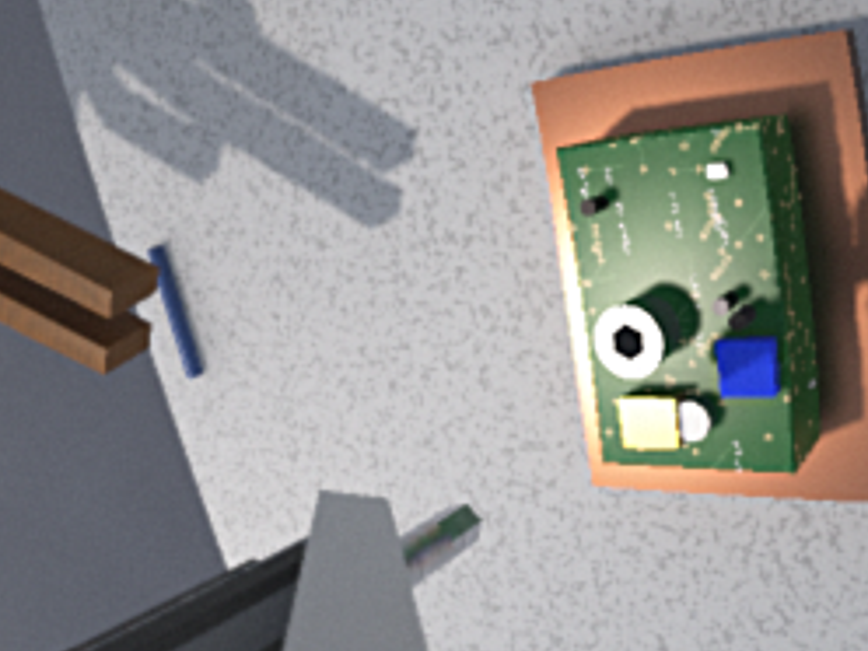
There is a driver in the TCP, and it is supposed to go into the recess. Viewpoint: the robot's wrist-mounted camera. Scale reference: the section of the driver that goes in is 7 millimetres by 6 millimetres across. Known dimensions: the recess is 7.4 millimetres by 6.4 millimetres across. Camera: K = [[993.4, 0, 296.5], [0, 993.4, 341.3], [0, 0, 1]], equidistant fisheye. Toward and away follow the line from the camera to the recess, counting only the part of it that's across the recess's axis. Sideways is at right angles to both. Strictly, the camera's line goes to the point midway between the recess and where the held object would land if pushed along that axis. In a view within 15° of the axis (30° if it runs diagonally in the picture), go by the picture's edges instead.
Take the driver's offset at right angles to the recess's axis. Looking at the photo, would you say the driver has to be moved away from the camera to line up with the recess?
No

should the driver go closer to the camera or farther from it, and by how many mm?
closer to the camera, 17.0 mm

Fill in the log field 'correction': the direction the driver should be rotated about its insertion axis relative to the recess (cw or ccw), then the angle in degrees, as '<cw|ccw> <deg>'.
ccw 18

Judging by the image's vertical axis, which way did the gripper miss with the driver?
Down

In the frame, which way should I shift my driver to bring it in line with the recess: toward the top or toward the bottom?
top

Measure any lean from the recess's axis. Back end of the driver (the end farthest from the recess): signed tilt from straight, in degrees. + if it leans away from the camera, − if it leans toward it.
-9°

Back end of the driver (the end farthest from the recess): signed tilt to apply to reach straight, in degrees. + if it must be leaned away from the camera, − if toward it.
9°

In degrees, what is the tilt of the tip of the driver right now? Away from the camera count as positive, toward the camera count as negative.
+9°
